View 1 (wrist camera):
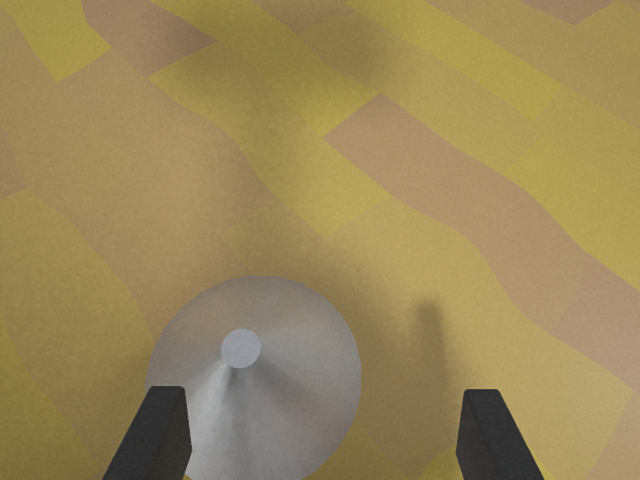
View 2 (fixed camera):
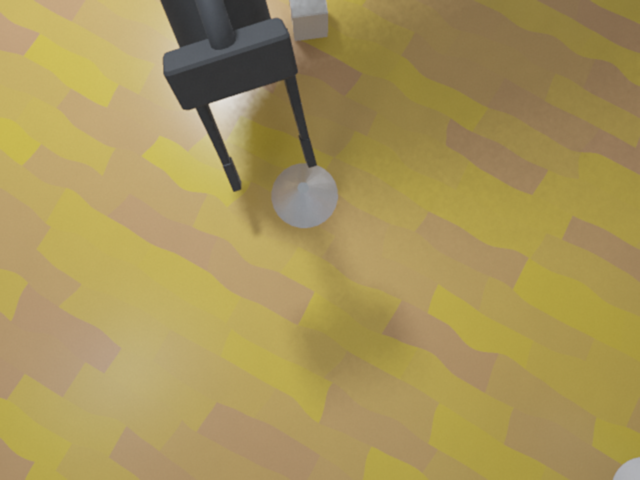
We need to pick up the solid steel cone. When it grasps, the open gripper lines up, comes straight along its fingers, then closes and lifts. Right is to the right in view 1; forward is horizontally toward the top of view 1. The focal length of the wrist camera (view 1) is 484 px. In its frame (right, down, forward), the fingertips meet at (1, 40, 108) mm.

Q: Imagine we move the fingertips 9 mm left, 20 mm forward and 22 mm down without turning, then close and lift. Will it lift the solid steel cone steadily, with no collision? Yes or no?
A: No

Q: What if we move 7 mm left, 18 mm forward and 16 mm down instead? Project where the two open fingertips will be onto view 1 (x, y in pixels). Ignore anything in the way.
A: (188, 357) and (409, 359)

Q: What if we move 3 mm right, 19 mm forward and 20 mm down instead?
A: (225, 360) and (441, 362)
